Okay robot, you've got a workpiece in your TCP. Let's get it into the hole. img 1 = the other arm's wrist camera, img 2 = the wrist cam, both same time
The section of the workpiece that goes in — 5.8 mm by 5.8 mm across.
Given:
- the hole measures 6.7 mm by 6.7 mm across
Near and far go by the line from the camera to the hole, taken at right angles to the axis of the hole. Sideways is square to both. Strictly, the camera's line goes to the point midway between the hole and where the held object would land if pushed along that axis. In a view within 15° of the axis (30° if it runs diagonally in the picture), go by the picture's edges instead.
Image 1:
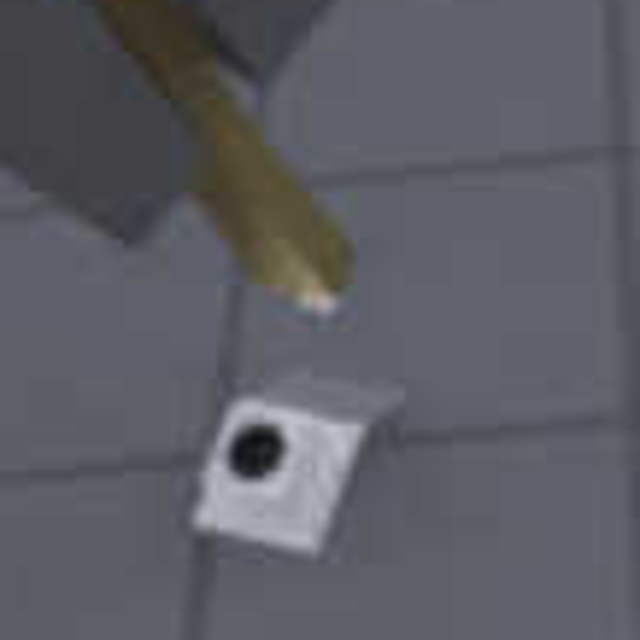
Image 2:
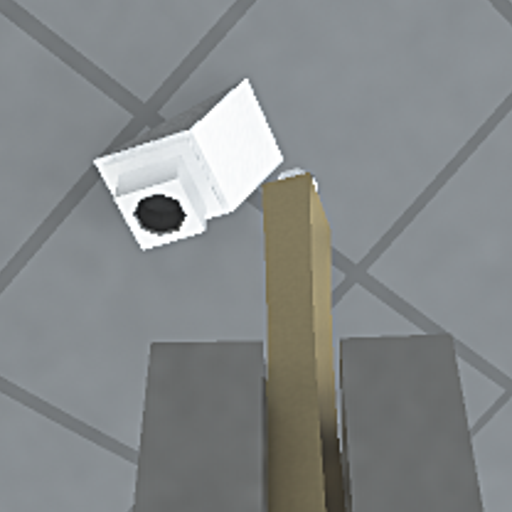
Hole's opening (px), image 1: (255, 451)
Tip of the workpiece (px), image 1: (324, 288)
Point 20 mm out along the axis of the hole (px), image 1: (184, 379)
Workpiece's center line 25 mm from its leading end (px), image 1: (242, 183)
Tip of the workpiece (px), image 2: (295, 185)
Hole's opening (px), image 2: (159, 215)
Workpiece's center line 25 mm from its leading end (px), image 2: (299, 300)
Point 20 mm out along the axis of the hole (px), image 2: (148, 305)
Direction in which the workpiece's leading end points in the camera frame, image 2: [-0.05, -0.50, 0.86]
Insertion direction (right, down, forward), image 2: [-0.05, -0.50, 0.86]
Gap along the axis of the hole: 1 mm
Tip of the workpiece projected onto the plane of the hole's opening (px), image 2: (295, 181)
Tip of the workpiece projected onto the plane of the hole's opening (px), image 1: (327, 292)
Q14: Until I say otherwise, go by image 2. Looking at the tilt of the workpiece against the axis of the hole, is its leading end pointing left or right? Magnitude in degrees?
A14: 0°
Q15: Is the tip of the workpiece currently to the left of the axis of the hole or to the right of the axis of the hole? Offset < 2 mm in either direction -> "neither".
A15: Right
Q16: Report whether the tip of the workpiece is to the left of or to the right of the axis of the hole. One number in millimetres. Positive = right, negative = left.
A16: 19
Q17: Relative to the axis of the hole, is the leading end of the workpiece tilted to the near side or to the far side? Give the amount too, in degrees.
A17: 0°
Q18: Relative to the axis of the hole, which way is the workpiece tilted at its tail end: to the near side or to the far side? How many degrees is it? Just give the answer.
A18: 0°
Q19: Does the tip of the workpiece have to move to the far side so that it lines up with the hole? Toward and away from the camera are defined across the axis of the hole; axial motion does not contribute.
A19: Yes
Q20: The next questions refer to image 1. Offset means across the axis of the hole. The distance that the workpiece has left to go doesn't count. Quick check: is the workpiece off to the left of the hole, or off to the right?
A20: It's off to the right.
